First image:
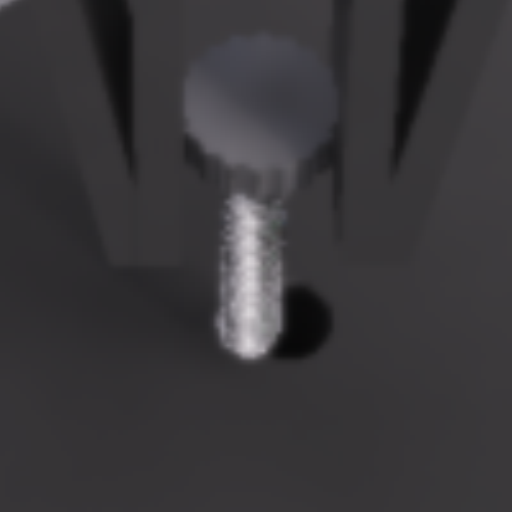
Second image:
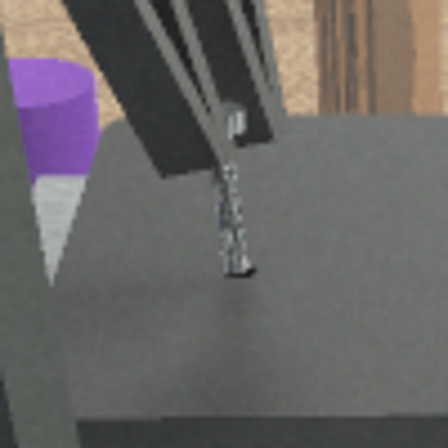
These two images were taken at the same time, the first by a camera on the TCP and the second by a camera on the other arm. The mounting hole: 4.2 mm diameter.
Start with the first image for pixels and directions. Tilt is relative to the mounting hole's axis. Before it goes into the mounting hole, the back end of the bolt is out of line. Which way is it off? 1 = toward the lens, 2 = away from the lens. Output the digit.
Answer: 2
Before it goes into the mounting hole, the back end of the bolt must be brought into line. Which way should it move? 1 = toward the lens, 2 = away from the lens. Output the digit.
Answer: 1
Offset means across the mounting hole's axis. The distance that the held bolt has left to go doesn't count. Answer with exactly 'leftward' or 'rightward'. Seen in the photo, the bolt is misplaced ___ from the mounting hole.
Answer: leftward
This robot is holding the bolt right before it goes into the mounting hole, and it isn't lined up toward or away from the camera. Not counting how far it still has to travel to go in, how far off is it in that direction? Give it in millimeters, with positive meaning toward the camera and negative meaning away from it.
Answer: +1.4 mm
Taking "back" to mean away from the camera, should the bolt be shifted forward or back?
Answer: back
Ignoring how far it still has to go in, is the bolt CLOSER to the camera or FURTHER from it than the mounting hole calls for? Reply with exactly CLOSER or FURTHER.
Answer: CLOSER
